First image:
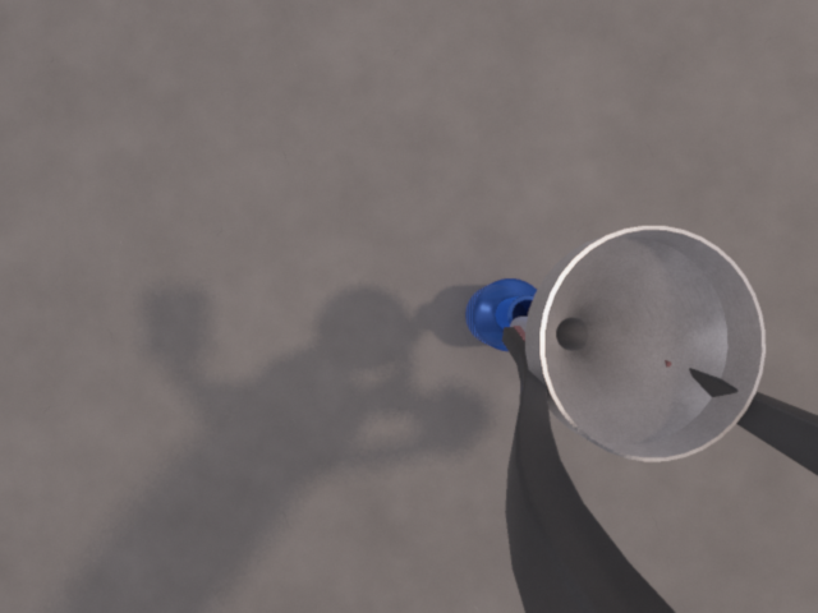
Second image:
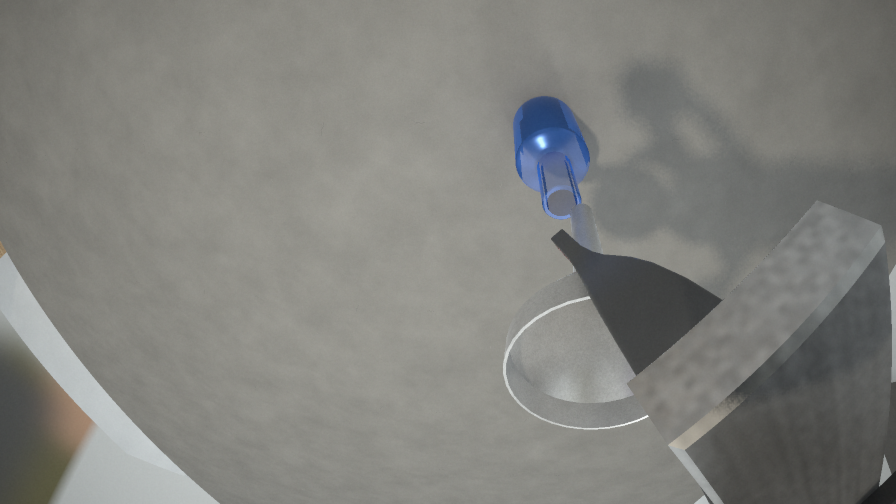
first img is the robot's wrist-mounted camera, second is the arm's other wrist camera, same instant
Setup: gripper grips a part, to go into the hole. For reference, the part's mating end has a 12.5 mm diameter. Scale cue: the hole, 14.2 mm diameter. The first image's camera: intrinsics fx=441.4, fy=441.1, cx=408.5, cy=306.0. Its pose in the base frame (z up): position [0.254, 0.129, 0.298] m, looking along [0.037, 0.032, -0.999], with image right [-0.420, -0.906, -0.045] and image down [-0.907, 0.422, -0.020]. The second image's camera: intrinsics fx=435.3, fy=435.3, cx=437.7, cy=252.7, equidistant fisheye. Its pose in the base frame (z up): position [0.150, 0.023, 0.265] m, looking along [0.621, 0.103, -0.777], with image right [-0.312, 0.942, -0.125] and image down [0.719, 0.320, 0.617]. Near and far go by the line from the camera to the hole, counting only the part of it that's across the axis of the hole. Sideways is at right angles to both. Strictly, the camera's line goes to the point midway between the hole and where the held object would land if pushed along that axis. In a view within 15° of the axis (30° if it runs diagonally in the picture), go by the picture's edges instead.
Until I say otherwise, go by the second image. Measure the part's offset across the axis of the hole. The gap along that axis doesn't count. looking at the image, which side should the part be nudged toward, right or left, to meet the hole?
left
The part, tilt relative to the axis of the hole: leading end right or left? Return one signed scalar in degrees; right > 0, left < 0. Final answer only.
2.7
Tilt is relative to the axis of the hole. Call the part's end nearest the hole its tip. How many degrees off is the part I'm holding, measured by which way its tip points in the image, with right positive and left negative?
2.7°
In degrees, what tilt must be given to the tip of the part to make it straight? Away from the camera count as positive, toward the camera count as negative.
-6.5°
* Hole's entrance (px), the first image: (527, 314)
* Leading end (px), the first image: (521, 328)
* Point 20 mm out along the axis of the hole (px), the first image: (538, 314)
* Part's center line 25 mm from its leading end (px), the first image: (543, 330)
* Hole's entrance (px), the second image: (562, 203)
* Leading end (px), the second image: (581, 213)
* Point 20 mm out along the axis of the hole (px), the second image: (567, 228)
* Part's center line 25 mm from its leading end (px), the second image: (586, 243)
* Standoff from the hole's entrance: 9.1 mm
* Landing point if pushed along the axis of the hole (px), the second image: (578, 202)
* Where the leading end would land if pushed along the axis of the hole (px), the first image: (516, 327)
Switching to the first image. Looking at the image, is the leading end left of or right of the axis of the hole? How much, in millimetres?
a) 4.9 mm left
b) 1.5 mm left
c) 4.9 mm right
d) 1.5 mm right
a
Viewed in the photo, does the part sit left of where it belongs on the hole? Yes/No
Yes
